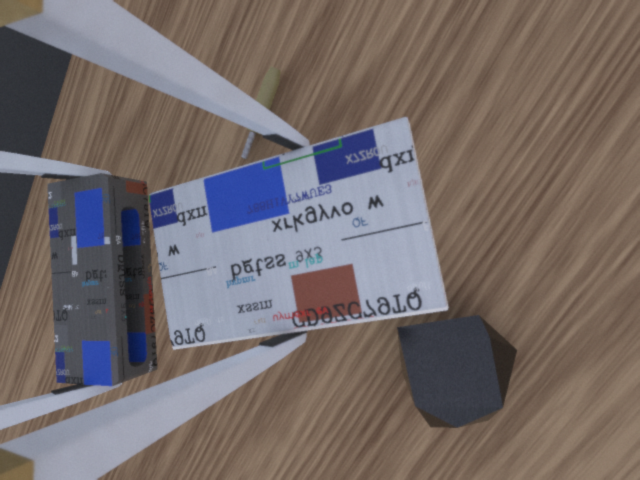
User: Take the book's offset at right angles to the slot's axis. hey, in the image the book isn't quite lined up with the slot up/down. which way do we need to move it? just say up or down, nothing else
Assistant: down
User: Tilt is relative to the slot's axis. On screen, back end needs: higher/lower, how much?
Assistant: Lower, 7°
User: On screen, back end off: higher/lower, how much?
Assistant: Higher, 7°
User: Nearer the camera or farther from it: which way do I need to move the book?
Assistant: Nearer the camera.
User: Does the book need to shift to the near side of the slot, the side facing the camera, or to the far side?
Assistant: near
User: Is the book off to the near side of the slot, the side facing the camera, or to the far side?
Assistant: far
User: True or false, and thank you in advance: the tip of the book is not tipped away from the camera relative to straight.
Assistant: True
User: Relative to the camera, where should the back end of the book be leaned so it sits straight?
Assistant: Toward the camera
